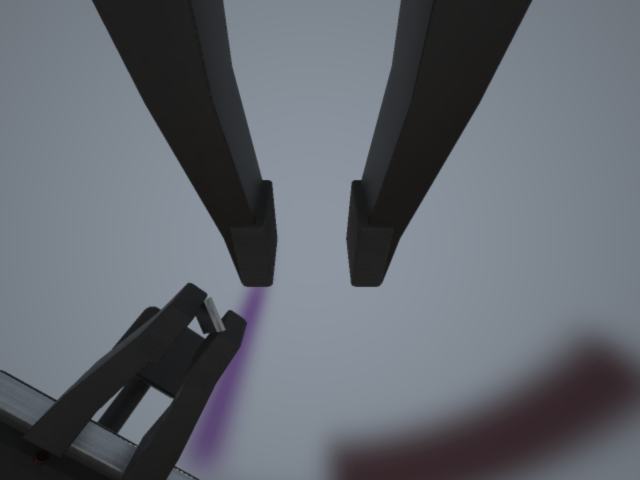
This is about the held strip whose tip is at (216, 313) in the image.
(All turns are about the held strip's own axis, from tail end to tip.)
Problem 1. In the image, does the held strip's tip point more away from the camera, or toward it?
Toward
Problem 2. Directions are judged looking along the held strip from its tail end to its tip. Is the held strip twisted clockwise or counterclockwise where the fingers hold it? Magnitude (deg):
Counterclockwise, 31.2°
